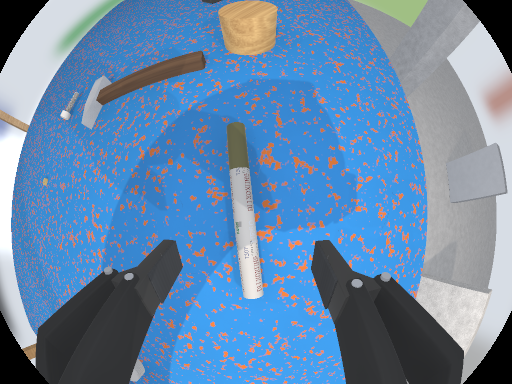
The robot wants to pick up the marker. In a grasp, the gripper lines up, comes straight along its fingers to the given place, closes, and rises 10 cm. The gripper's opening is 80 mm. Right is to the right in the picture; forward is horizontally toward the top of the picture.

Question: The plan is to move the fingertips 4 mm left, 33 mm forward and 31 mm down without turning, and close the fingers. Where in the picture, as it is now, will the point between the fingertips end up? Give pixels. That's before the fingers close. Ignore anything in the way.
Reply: [242, 205]

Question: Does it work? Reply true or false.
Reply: true

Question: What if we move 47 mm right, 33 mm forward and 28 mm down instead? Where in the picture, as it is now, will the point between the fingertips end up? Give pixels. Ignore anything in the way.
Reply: [310, 204]

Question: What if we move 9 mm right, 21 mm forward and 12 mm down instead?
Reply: [259, 221]

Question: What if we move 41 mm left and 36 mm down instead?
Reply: [198, 245]
